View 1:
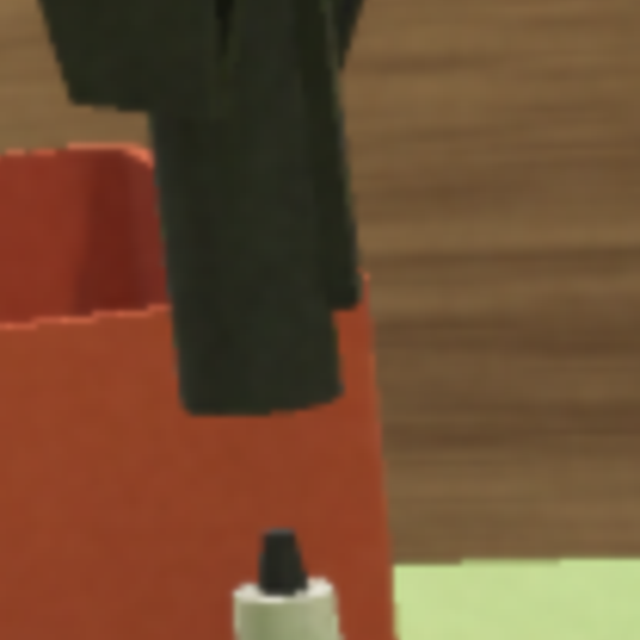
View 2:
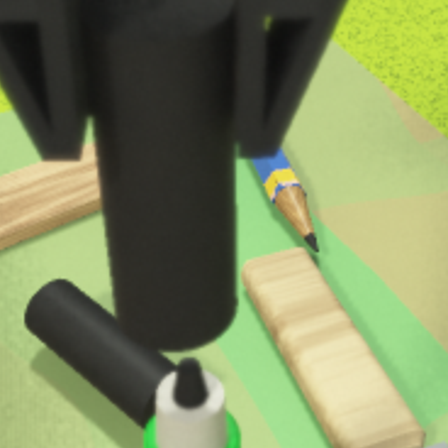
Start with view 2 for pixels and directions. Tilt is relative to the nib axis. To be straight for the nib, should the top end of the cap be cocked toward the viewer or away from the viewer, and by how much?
Away from the viewer, 1.9°

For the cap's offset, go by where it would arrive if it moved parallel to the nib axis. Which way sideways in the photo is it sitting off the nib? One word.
left

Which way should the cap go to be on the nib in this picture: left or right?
right

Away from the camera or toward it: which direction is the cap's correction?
Away from the camera.

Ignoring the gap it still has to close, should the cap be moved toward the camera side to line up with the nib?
No

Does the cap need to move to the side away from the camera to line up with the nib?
Yes
